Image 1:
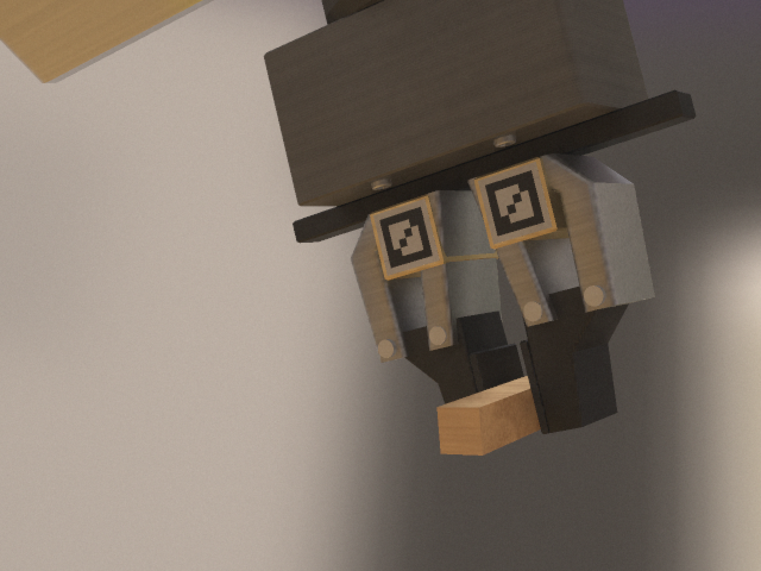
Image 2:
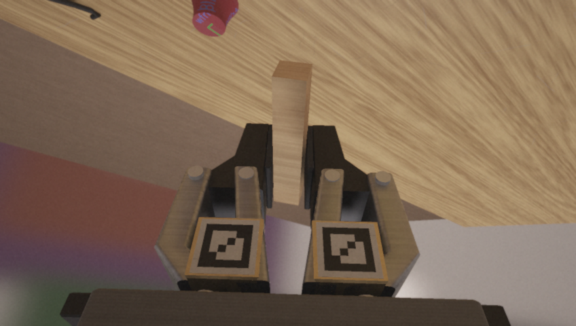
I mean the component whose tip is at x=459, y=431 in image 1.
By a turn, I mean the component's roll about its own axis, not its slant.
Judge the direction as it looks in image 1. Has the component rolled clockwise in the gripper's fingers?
Yes
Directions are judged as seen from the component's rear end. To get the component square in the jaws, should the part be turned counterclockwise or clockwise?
Clockwise
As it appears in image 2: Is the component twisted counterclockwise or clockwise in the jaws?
Clockwise
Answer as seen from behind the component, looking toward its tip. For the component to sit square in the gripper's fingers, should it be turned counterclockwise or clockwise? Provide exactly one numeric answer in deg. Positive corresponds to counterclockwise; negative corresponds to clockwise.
-11
